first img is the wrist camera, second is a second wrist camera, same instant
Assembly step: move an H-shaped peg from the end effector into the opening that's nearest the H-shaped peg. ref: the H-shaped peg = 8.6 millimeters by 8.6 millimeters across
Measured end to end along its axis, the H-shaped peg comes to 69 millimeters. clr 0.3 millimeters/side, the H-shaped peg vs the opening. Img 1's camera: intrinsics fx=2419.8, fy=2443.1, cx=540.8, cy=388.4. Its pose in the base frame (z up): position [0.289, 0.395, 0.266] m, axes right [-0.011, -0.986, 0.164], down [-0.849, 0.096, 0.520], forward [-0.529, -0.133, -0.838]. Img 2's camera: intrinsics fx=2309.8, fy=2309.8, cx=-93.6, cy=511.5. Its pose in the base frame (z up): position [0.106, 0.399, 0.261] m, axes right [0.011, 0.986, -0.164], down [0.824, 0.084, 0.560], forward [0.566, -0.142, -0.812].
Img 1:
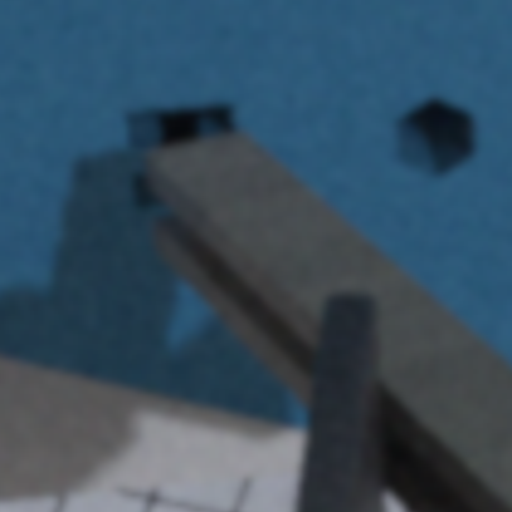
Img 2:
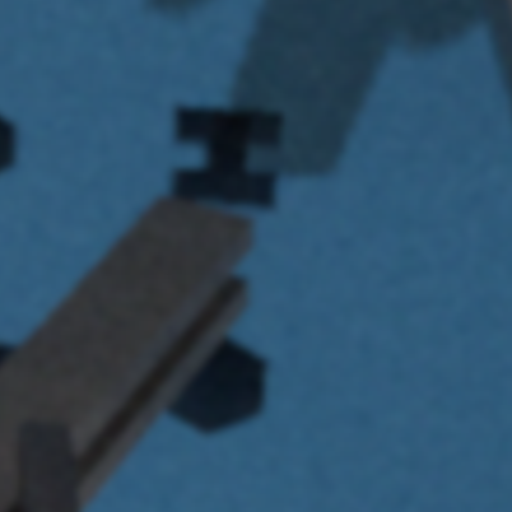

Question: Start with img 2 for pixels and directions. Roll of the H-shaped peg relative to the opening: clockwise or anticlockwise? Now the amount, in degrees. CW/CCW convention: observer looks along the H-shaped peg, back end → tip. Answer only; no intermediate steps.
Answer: 1 degree clockwise
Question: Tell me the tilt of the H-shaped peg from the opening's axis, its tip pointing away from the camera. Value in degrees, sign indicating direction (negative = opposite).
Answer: -4
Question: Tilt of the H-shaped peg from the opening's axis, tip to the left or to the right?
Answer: right
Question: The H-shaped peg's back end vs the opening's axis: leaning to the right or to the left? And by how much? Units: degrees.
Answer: 19 degrees left
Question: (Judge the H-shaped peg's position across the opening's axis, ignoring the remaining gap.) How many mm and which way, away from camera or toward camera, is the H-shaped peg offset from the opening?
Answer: 3.0 mm away from the camera.
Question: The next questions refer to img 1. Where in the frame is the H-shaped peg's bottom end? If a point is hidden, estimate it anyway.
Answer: x=199, y=190
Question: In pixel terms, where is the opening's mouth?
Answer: x=182, y=159
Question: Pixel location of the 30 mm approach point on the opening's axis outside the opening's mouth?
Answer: x=198, y=335
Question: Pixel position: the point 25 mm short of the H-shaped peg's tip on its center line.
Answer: x=326, y=312
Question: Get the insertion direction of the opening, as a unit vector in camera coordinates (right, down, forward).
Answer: [-0.16, -0.52, 0.84]
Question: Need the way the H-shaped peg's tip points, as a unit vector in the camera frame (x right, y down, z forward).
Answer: [-0.48, -0.42, 0.77]
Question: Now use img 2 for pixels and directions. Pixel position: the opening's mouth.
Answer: x=227, y=158
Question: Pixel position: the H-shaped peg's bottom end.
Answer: x=203, y=251
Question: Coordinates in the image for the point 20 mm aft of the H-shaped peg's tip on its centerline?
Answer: x=102, y=368
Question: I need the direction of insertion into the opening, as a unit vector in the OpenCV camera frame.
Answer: [0.16, -0.56, 0.81]
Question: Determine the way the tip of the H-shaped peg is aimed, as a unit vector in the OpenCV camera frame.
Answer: [0.48, -0.54, 0.69]
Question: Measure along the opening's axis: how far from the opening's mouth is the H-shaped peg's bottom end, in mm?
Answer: 11.8 mm
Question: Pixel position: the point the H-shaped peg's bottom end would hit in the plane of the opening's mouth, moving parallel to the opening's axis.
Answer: x=211, y=188
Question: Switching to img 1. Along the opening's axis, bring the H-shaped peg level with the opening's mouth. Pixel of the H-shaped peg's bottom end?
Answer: x=193, y=127
